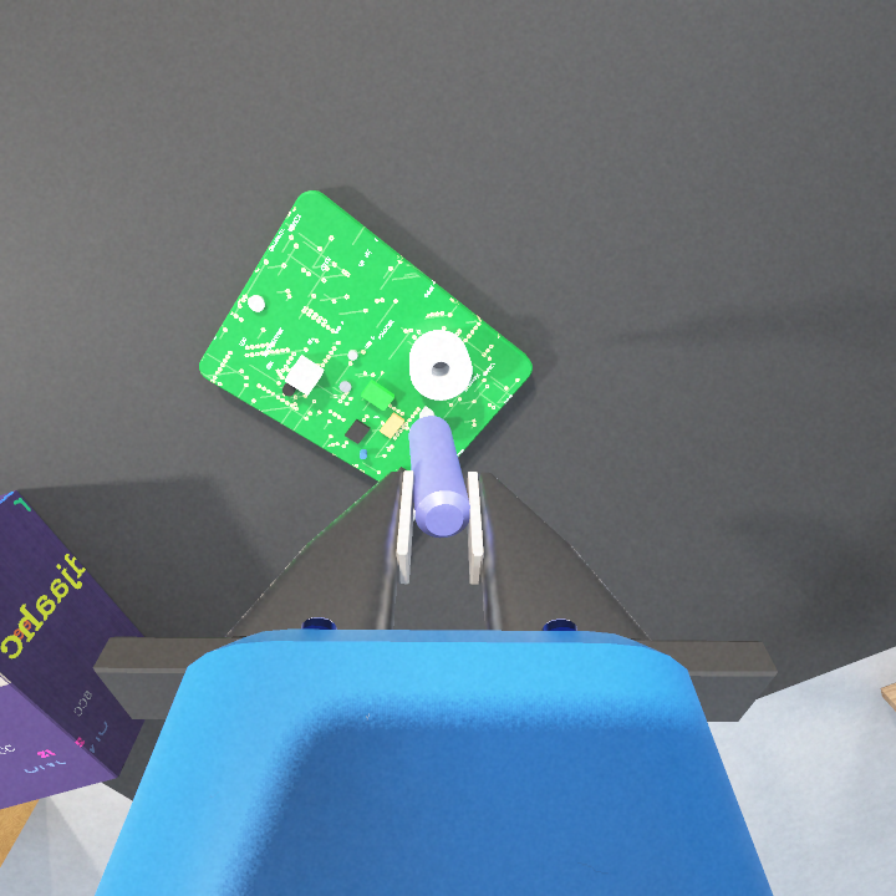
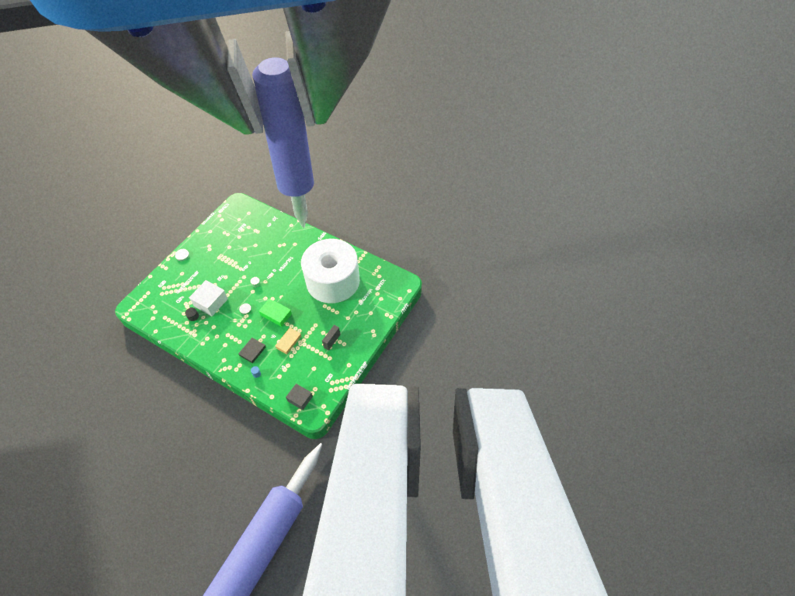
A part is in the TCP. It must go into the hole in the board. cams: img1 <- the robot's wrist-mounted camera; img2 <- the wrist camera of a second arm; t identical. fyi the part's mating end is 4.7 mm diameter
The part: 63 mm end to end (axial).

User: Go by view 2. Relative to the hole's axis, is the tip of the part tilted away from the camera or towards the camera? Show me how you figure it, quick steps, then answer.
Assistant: Tip at (303, 227)
50 mm back along its center line: (281, 107)
If it were straight, that would be at (277, 112)
The difference has a component of 3.5 px away from the camera
At about 2.24 px/mm, that's 3.5 / 2.24 = 1.6 mm
Its back end leans asin(1.6 / 50) = 2° that way, so its tip points towards the camera
So: towards
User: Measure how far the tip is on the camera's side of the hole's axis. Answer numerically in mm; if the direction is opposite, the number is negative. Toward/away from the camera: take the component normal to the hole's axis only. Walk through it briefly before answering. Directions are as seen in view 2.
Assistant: View 2: tip at (303, 227), hole at (329, 260)
View 1: tip at (425, 407), hole at (441, 372)
Let g be the gap along the axis, d the offset away from view 2's camera, and s the offset to the right in view 2
s ≈ -6.9 mm
In view 2 it looks 13.1 mm out along the axis: 0.62 g + 0.79 d + 0.02 s = 13.1
In view 1 it looks 10.0 mm out along the axis: 0.35 g - 0.93 d + 0.06 s = 10.0
Solving: g = 24.1 mm, d = -2.1 mm
So: 2.1
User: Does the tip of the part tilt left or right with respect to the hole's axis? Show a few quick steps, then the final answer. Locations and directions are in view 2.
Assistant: Tip at (303, 227)
50 mm back along its center line: (281, 107)
If it were straight, that would be at (277, 112)
The difference has a component of 5.0 px right
At about 3.54 px/mm, that's 5.0 / 3.54 = 1.4 mm
Its back end leans asin(1.4 / 50) = 2° that way, so its tip points left
So: left
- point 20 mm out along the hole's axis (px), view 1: (445, 393)
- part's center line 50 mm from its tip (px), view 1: (439, 488)
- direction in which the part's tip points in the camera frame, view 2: [-0.01, 0.58, 0.81]
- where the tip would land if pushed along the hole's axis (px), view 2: (312, 267)
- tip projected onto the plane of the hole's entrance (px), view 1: (422, 379)
